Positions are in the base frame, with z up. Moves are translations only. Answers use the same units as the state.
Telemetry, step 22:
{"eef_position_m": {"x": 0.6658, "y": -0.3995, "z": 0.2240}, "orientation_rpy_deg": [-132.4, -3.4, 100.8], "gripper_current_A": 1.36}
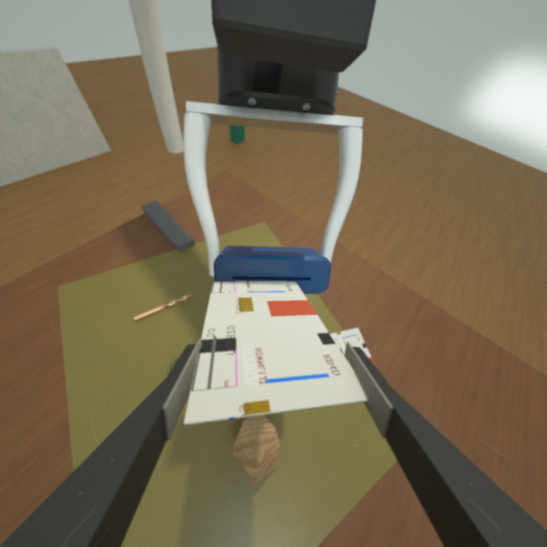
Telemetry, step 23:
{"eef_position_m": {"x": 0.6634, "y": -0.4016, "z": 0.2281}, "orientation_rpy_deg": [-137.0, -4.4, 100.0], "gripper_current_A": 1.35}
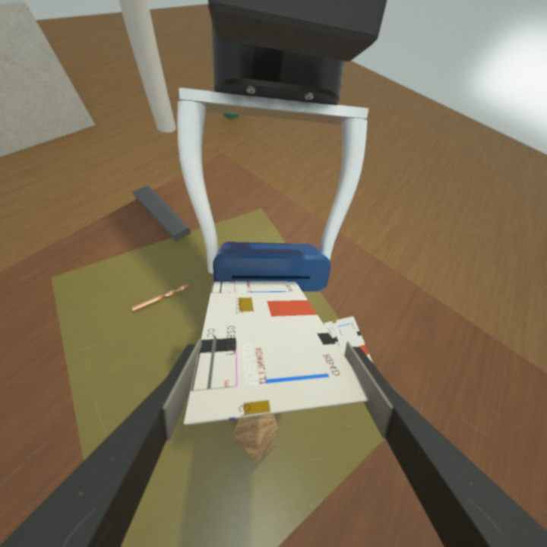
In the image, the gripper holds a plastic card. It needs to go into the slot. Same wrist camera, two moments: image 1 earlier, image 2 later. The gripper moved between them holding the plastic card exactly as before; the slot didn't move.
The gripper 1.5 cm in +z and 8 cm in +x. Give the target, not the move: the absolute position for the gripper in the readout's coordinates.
{"x": 0.7434, "y": -0.4016, "z": 0.2431}
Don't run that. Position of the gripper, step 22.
{"x": 0.6658, "y": -0.3995, "z": 0.2240}
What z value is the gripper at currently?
0.2281
